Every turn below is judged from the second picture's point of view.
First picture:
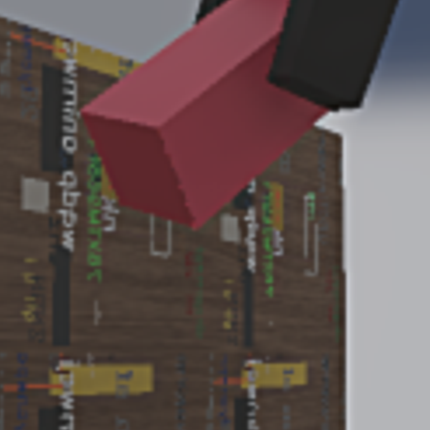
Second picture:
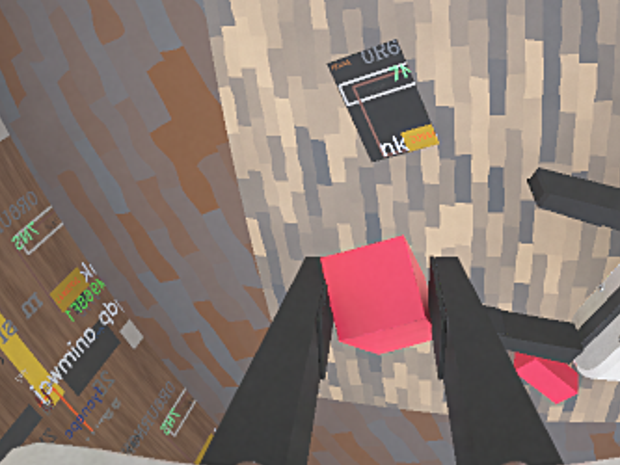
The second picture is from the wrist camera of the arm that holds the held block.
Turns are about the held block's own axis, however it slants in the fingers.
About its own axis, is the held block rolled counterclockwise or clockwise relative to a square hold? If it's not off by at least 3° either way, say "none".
Counterclockwise

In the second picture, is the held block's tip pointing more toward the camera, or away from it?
Away

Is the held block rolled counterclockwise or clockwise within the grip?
Counterclockwise
